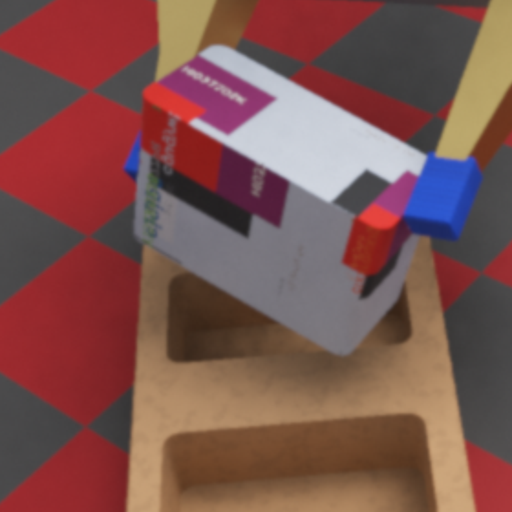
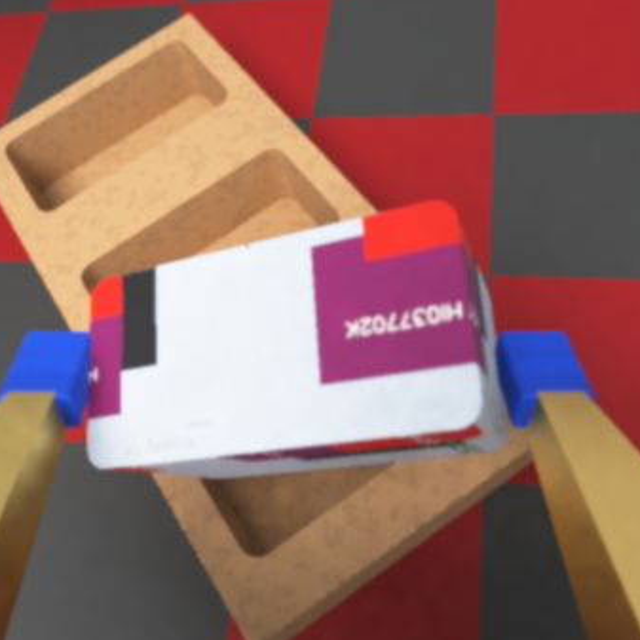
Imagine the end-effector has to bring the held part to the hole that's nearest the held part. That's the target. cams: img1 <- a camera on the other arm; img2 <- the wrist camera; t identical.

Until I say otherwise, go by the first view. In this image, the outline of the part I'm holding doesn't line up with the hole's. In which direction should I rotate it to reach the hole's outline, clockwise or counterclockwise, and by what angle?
Counterclockwise, 33°.
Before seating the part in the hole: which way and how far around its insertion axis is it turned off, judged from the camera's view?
clockwise 33°
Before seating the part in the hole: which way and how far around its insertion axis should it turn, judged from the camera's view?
counterclockwise 33°
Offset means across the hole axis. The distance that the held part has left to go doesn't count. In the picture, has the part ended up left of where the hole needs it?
Yes
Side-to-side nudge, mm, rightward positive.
2.9 mm
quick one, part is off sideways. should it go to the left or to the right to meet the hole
to the right
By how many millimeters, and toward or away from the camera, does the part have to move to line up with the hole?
0.9 mm toward the camera.
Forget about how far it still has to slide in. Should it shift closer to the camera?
Yes
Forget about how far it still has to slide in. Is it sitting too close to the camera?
No
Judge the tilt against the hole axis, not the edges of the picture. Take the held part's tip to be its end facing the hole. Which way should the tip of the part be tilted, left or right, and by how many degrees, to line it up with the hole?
Right, 17 degrees
